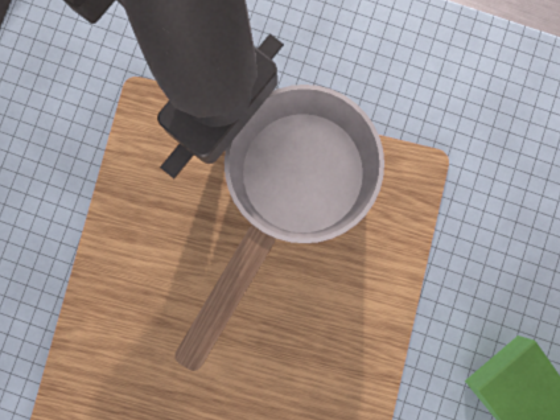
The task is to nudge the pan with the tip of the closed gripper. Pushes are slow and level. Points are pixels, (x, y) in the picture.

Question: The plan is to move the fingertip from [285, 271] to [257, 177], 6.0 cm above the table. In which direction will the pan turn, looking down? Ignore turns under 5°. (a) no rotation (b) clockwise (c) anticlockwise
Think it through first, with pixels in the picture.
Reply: In the picture, it goes mostly up.
The center of mass is at [298, 177]. Projected to the push's height, it's at [299, 172].
The push's line passes left of the center of mass.
Pushing up, left of the center of mass, turns it clockwise.
Answer: b
